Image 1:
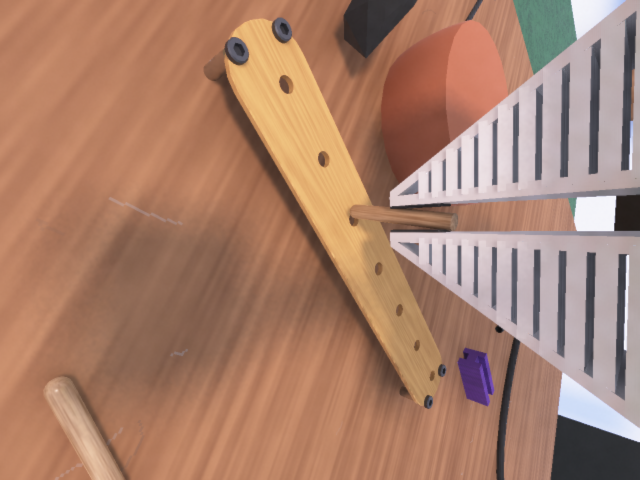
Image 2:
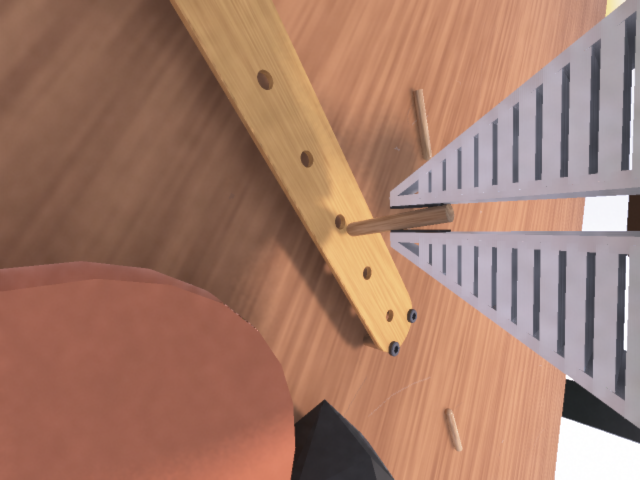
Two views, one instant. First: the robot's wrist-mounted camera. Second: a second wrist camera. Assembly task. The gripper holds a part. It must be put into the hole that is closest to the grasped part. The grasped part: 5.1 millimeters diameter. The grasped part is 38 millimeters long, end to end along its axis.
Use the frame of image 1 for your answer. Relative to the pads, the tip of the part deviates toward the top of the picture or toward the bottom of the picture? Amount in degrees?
up, 7 degrees
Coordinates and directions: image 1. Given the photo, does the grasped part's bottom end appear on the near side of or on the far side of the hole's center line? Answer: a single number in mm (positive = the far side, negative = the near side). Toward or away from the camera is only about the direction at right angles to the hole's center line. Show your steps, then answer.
Image 1: tip at (351, 210), hole at (354, 219)
Image 2: tip at (348, 230), hole at (340, 221)
Let g be the gap along the axis, d the offset away from image 1's camera, and s the offset downward in image 1
s ≈ -3.2 mm
In image 1 it looks -0.9 mm out along the axis: 0.76 g + 0.65 d + 0.01 s = -0.9
In image 2 it looks 2.9 mm out along the axis: 0.73 g - 0.68 d - 0.02 s = 2.9
Solving: g = 1.3 mm, d = -2.8 mm
Answer: -2.8
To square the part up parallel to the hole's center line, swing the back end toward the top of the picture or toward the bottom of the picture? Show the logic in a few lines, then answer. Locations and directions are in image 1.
Tip at (351, 210)
30 mm back along its center line: (427, 219)
If it were straight, that would be at (427, 206)
The difference has a component of 12.8 px toward the bottom of the picture
At about 3.34 px/mm, that's 12.8 / 3.34 = 3.8 mm
Its back end leans asin(3.8 / 30) = 7° that way, so its tip points toward the top of the picture
Answer: up
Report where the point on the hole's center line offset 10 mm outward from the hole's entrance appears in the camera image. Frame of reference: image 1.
(375, 218)
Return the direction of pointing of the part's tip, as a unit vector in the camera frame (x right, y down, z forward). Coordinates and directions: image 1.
[-0.70, -0.15, 0.70]
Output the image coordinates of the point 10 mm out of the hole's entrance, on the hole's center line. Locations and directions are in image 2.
(362, 221)
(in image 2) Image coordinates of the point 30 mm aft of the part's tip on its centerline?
(423, 217)
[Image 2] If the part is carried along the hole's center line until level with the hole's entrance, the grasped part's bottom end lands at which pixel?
(345, 230)
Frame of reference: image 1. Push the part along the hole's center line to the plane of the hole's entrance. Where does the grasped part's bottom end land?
(348, 210)
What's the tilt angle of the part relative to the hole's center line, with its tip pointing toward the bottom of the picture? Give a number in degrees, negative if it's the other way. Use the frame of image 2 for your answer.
+7
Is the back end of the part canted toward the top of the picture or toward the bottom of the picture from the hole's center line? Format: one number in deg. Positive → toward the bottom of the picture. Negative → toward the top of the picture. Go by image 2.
-7
